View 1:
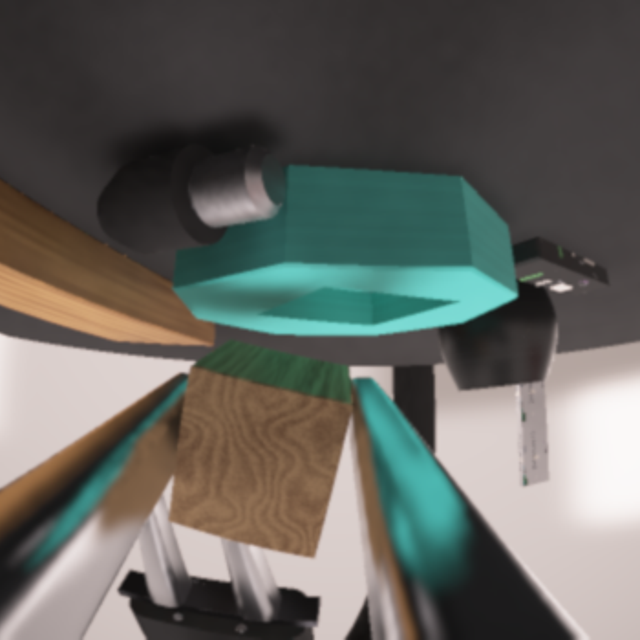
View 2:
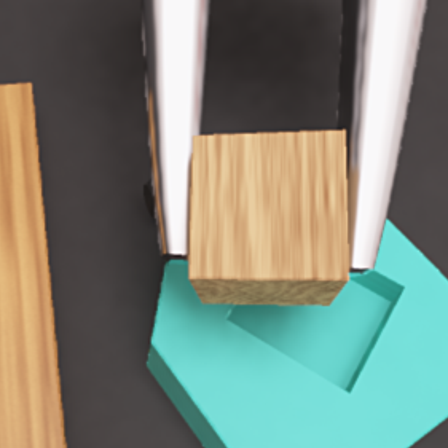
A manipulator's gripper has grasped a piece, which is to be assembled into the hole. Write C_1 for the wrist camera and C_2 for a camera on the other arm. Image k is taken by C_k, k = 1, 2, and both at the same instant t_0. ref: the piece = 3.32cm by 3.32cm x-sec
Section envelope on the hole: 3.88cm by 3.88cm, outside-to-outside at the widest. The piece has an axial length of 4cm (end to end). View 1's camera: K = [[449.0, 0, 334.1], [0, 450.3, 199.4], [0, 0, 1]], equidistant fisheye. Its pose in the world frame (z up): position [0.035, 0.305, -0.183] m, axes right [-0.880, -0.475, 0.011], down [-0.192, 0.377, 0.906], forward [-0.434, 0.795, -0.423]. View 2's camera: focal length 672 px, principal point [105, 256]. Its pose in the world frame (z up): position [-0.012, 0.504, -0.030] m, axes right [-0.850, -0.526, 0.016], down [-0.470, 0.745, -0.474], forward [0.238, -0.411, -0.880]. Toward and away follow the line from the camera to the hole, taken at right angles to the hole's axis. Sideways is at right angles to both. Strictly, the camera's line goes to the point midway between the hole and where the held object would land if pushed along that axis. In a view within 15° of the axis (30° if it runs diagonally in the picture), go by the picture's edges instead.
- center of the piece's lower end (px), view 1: [281, 366]
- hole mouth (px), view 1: [354, 310]
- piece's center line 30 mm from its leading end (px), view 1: [258, 477]
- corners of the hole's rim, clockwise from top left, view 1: [256, 315], [327, 285], [461, 301], [372, 325]
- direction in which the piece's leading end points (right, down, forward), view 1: [0.20, -0.97, 0.14]
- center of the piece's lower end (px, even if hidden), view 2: [264, 244]
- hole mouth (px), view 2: [316, 302]
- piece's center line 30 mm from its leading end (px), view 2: [266, 216]
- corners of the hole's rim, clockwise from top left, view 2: [286, 222], [405, 287], [350, 393], [224, 318]
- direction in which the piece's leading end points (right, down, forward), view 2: [0.22, 0.21, 0.95]
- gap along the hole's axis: 1.52 cm
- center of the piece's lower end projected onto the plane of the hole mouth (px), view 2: [253, 270]
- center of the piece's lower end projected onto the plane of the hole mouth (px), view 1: [282, 303]
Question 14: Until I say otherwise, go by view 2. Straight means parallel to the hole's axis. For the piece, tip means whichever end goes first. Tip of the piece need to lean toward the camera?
Yes
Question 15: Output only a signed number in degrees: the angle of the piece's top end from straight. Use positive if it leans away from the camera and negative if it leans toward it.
-21
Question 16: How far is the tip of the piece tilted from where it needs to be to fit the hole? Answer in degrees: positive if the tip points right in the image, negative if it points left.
+3°
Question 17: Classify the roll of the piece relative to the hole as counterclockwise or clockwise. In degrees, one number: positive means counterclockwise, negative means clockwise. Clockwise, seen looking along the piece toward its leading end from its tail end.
30
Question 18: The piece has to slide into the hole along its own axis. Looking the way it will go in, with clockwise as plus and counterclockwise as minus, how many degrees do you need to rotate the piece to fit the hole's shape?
+30°
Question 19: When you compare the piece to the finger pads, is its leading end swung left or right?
right
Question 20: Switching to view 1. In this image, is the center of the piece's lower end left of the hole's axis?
yes
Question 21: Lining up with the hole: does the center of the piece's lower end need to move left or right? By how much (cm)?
right, 1.80 cm
